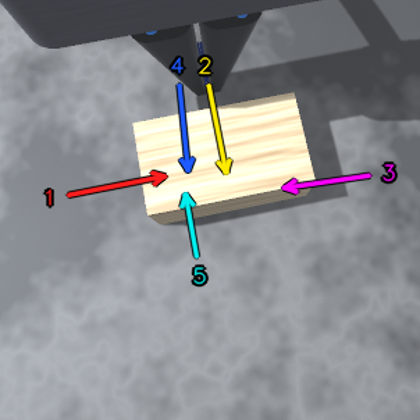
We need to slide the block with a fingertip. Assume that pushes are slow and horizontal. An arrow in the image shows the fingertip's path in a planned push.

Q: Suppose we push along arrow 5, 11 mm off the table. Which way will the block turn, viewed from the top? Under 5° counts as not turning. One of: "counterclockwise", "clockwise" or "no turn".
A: clockwise
